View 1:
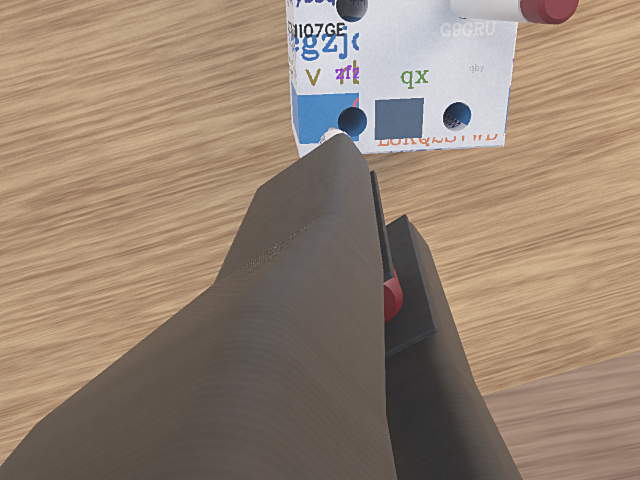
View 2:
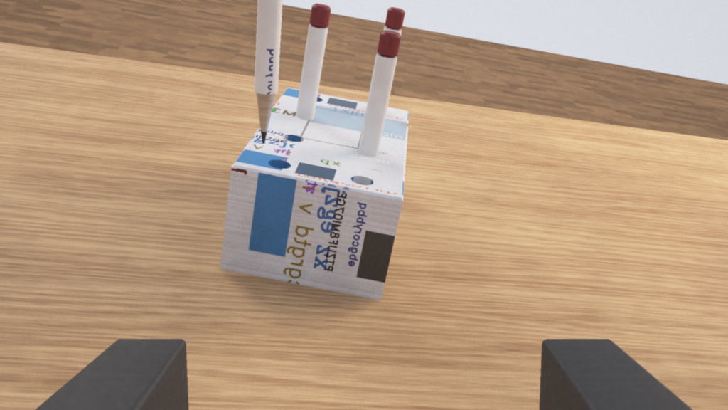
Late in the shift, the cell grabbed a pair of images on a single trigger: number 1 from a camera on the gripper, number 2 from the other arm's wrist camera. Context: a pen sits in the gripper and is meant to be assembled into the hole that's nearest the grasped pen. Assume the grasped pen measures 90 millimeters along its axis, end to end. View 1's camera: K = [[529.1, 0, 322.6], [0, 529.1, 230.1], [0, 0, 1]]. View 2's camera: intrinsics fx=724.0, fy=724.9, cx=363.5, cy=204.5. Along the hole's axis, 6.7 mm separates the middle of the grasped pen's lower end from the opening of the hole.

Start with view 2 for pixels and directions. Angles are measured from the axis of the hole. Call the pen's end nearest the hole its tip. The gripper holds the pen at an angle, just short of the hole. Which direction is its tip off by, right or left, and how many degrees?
Right, 4 degrees
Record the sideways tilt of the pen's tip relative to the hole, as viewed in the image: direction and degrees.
Right, 4°
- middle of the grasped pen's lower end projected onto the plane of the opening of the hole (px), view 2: (261, 160)
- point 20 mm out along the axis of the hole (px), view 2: (286, 112)
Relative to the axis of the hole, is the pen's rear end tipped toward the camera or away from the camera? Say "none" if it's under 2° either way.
none
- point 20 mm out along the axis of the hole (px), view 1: (365, 138)
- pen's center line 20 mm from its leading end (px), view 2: (265, 89)
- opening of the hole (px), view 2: (279, 164)
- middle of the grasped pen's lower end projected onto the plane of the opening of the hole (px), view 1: (328, 122)
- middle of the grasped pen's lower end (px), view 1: (331, 127)
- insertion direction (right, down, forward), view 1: [-0.11, -0.39, 0.91]
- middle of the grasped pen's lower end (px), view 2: (263, 143)
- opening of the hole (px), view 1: (352, 122)
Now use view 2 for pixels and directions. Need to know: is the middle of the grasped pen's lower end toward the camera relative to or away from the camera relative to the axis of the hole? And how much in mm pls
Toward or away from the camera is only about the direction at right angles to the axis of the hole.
1.2 mm away
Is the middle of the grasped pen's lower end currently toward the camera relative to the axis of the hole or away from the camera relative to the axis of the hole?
away
